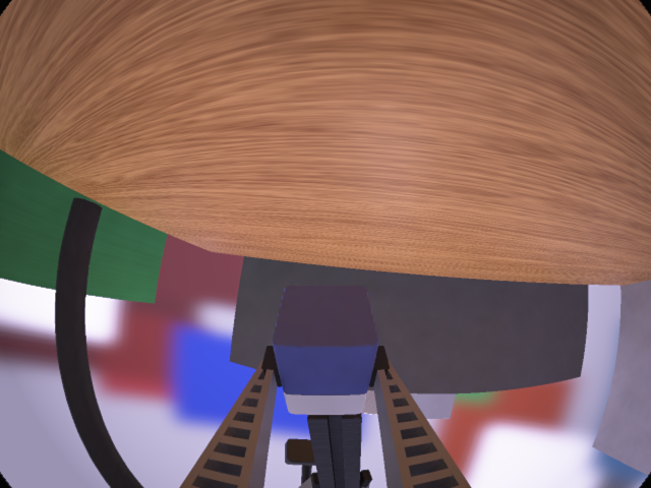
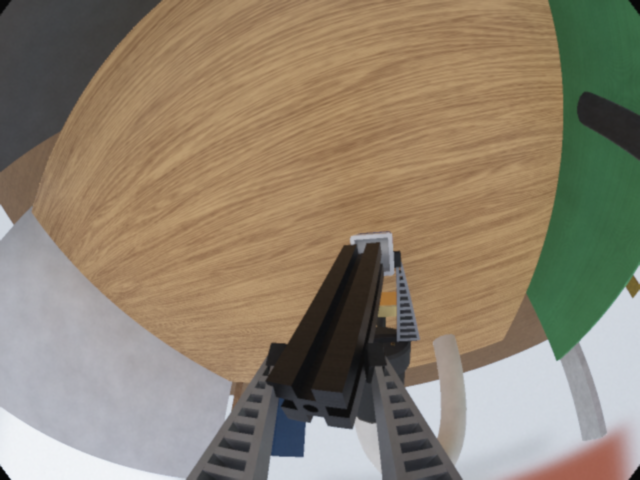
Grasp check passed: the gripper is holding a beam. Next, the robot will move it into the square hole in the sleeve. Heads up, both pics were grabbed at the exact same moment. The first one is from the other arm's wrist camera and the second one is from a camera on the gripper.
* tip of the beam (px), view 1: (334, 401)
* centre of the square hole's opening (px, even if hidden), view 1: (325, 385)
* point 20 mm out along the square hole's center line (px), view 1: (325, 401)
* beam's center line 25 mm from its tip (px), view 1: (336, 426)
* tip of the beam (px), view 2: (364, 260)
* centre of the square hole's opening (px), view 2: (372, 255)
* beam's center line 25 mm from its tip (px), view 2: (359, 275)
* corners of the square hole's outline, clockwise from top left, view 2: (354, 239), (388, 237), (390, 271), (356, 273)
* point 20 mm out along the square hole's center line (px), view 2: (370, 258)
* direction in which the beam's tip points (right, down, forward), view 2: [0.30, -0.36, 0.88]
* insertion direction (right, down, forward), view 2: [0.27, -0.07, 0.96]
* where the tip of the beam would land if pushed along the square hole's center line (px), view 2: (366, 257)
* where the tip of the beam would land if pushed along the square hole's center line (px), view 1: (335, 386)
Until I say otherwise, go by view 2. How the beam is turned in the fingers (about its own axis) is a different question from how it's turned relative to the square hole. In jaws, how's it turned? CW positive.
-12°
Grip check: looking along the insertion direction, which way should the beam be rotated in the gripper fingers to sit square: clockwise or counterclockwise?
Clockwise
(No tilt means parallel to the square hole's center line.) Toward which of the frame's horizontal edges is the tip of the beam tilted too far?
Toward the top edge
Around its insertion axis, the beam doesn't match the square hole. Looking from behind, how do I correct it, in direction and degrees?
Clockwise by 2°
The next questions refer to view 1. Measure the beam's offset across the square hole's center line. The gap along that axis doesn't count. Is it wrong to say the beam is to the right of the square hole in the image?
No
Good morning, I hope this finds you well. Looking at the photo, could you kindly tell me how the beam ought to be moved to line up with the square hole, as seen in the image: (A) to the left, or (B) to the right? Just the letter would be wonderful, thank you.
A
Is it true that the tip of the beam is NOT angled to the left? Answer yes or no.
no
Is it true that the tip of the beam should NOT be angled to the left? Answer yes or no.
yes
